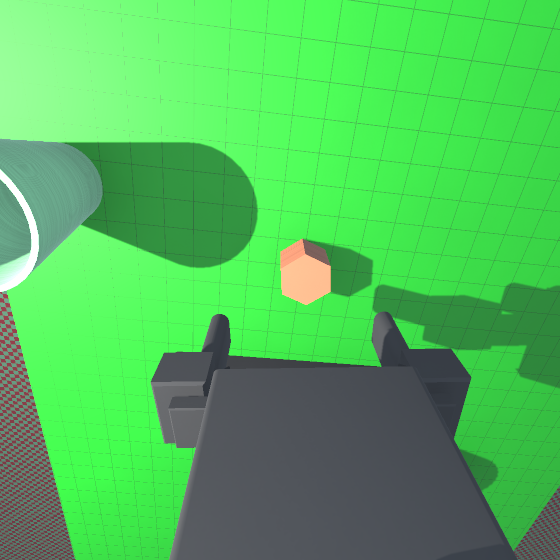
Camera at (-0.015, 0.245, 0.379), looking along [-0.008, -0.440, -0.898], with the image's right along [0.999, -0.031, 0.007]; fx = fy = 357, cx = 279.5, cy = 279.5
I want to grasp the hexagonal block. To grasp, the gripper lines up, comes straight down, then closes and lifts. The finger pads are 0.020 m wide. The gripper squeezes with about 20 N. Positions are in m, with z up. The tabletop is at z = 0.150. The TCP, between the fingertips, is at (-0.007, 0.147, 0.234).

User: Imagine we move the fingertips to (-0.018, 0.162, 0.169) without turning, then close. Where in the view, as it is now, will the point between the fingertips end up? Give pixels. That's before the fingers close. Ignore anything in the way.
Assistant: (277, 251)

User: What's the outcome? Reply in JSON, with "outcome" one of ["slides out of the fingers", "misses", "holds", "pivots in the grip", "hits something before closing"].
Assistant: {"outcome": "slides out of the fingers"}

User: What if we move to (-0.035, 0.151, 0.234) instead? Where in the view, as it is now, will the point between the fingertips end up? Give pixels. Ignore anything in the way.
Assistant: (242, 323)

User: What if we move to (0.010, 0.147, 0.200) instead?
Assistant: (327, 294)
